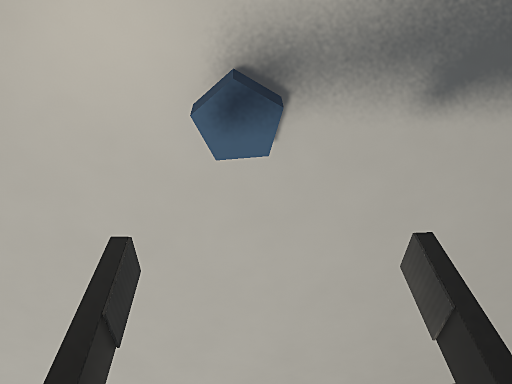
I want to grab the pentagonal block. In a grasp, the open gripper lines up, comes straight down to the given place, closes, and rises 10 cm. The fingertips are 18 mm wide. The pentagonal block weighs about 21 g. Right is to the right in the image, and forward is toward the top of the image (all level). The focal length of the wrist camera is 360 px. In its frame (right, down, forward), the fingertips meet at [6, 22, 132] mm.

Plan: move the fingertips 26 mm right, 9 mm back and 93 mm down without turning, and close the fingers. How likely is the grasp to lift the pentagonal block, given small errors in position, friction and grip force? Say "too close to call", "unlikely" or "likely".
unlikely

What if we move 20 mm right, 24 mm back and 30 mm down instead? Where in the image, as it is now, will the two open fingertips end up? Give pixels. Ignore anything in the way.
[204, 238] and [411, 236]

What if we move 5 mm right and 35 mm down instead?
[165, 194] and [388, 191]
